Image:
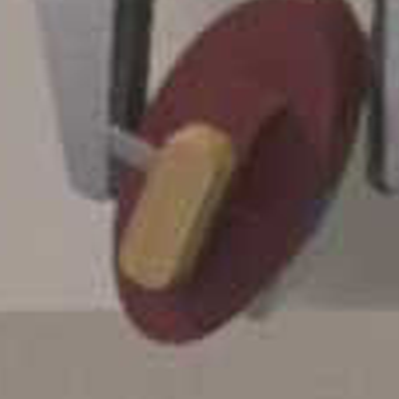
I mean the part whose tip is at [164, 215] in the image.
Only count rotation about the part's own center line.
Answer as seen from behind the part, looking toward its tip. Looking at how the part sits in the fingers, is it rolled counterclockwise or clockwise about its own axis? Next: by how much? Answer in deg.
Counterclockwise, 31°

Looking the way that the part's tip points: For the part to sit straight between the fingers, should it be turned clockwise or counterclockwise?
Clockwise

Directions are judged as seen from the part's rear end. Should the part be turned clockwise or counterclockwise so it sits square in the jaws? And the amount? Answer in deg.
Clockwise, 31°

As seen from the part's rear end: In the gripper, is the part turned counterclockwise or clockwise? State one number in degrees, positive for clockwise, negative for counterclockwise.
-31
